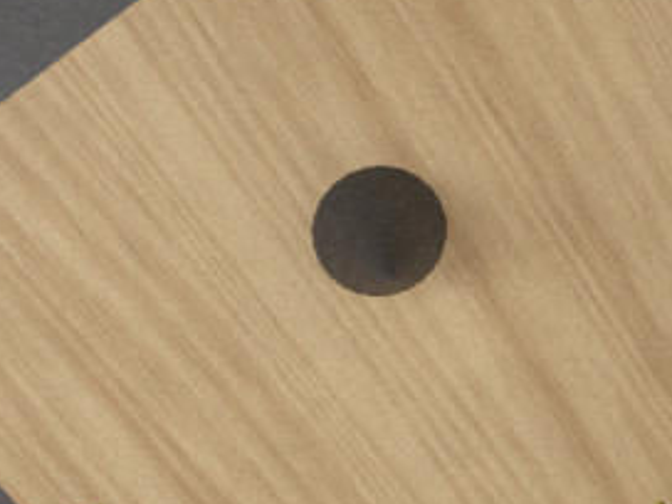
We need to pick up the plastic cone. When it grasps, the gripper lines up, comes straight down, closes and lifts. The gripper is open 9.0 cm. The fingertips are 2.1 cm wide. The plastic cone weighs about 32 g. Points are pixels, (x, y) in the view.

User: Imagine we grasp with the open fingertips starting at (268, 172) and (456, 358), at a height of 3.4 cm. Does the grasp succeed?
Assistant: Yes
